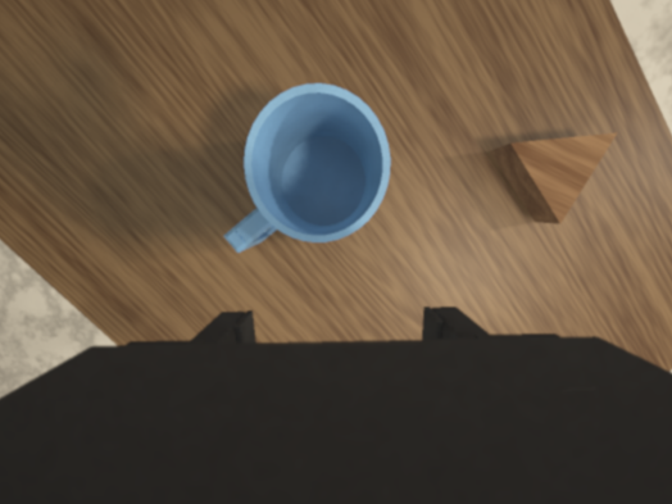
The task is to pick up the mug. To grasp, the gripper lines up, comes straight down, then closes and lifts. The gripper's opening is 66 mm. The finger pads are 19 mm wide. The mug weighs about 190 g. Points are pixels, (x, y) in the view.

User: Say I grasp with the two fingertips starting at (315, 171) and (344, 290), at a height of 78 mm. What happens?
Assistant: It's held firmly, and lifts cleanly.
